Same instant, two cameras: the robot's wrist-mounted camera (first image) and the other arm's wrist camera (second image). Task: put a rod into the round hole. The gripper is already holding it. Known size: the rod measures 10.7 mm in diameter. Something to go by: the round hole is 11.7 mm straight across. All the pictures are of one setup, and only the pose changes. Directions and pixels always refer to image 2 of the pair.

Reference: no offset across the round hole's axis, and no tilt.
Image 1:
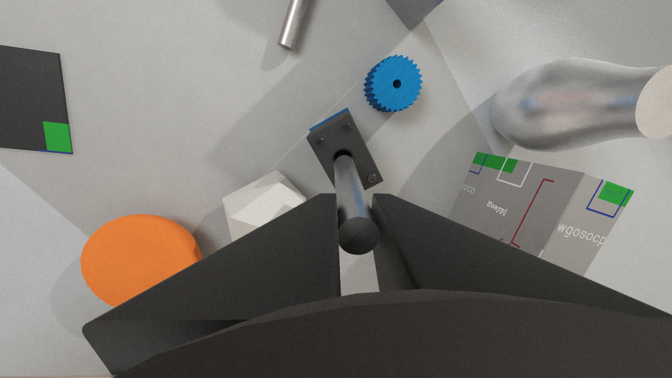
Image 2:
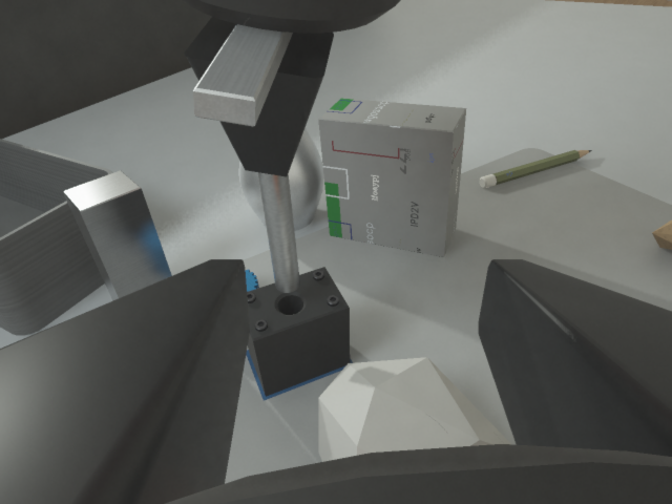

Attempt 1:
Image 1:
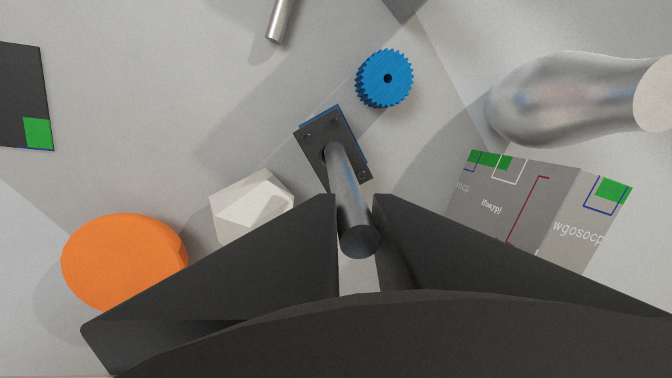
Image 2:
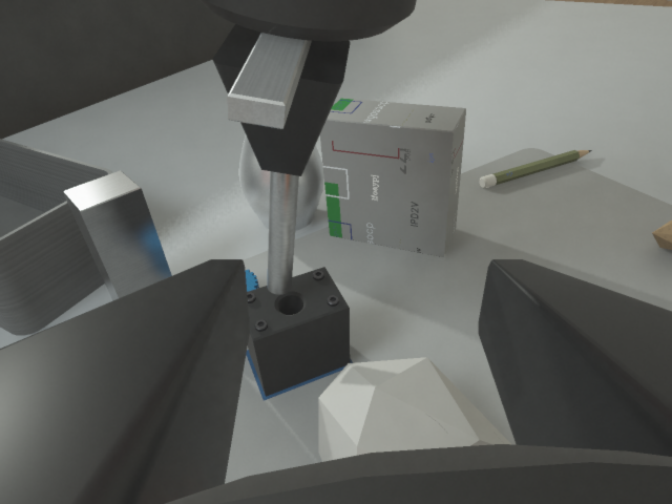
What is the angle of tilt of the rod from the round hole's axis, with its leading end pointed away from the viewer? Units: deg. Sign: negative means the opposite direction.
-2.4
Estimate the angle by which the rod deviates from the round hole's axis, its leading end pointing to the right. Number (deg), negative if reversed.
-8.1
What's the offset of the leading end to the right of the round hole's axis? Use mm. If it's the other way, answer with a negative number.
-4
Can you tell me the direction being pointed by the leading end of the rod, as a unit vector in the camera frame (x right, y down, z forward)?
[-0.10, 0.77, 0.63]

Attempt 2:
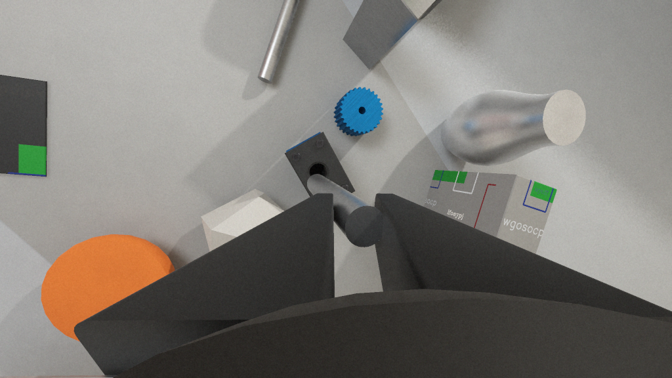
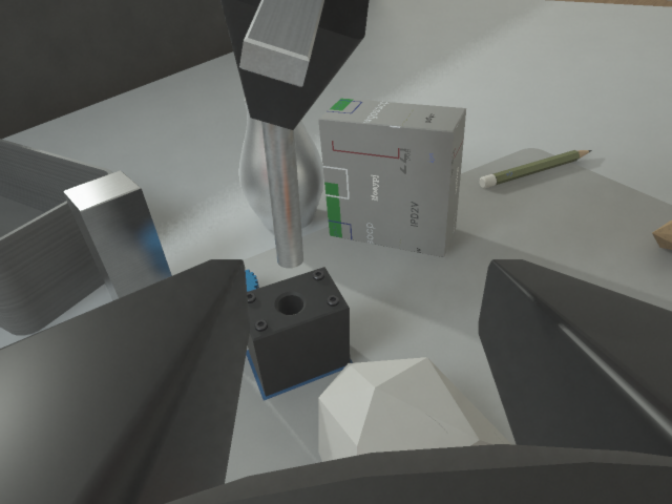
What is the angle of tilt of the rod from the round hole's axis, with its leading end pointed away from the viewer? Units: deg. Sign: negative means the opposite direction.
-6.1
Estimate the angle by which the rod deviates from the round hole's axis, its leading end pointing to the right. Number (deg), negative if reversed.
-1.3
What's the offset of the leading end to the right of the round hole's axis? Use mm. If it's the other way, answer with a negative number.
2
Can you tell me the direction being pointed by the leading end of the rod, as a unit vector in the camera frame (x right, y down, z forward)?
[0.02, 0.80, 0.60]

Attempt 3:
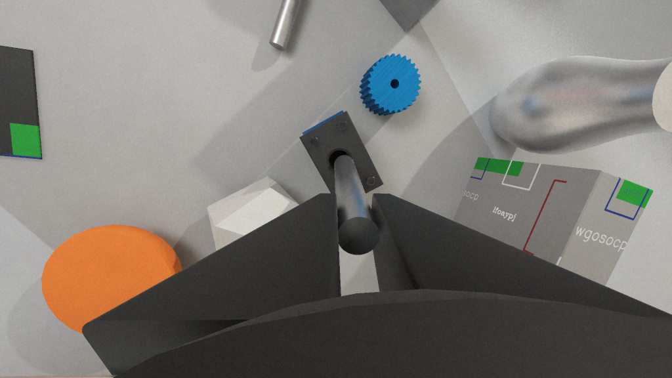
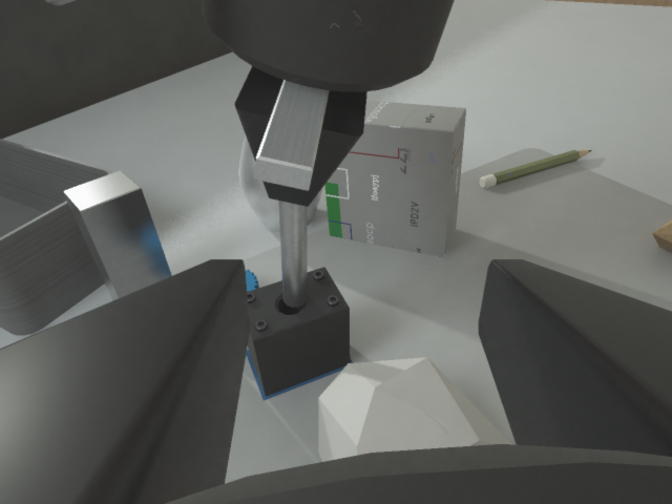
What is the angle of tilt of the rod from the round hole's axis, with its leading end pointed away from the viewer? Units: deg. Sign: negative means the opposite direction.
2.3
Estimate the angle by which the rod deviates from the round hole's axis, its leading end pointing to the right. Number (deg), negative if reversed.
-3.6
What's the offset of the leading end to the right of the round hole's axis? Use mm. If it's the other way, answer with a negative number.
2
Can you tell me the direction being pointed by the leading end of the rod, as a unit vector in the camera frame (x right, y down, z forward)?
[-0.04, 0.71, 0.71]

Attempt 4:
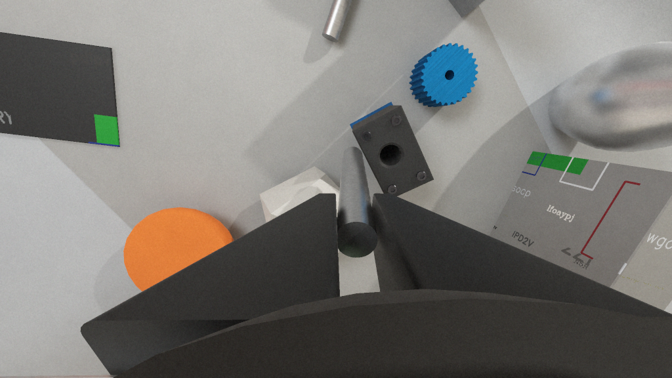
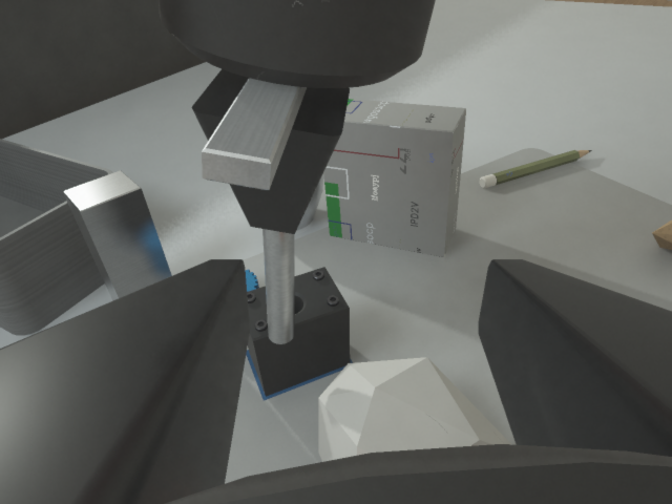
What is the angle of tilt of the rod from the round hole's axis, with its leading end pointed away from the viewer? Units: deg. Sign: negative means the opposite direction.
0.0
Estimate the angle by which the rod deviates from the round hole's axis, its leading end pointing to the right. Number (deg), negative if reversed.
-4.8
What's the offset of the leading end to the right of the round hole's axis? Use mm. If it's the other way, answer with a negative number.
-6
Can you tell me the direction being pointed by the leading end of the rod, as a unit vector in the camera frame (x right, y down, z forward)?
[-0.05, 0.74, 0.67]
